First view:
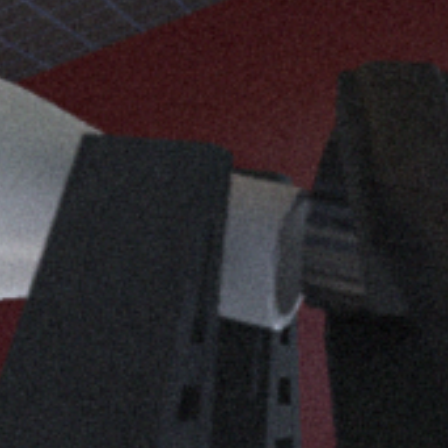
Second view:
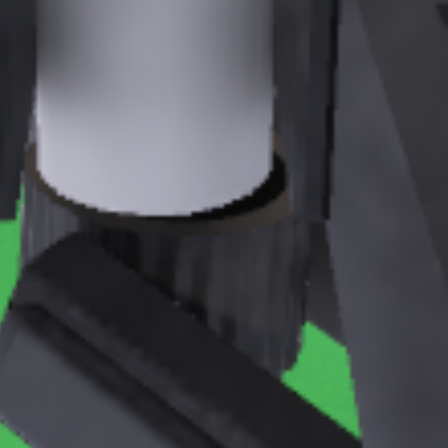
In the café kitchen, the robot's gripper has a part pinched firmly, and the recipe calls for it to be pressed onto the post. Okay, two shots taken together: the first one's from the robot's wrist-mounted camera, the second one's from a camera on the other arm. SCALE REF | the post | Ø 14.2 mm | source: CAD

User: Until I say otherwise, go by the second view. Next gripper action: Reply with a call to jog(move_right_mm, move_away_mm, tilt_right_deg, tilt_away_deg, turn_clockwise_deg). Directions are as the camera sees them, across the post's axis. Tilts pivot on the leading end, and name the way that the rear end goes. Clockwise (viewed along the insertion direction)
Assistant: jog(-1.0, -5.3, 4, 0, 0)
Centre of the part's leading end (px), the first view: (327, 211)
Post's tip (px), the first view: (295, 259)
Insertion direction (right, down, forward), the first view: [-0.93, -0.15, 0.34]
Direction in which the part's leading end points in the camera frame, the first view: [-0.95, -0.16, 0.28]
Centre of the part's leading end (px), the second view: (171, 165)
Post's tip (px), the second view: (154, 163)
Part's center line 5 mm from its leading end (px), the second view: (166, 235)
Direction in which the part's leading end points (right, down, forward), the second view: [0.06, -0.96, -0.27]
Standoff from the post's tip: 2.6 mm
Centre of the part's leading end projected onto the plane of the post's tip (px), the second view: (171, 128)
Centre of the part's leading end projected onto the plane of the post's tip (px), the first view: (303, 206)

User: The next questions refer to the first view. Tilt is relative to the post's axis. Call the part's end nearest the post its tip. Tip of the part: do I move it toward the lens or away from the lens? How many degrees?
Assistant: Away from the lens, 3.5°

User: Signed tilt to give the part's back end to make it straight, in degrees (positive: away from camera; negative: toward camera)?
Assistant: -3.5°
